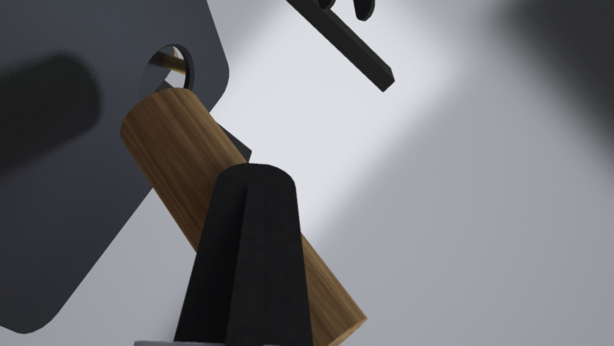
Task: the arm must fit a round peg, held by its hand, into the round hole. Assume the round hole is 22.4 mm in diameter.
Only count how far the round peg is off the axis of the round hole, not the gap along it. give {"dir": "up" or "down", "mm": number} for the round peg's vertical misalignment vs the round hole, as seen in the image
{"dir": "down", "mm": 9}
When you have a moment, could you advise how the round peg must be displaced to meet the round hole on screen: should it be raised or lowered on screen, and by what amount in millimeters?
Raised, 9 mm
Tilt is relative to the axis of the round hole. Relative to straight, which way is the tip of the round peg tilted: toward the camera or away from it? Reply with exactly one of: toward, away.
away
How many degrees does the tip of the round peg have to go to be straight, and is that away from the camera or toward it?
5°, toward the camera
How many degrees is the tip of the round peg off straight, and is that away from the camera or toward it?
5°, away from the camera
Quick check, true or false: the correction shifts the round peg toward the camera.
False
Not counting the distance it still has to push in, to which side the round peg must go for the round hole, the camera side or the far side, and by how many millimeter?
To the far side, 20 mm.
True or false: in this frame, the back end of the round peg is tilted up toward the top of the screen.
False
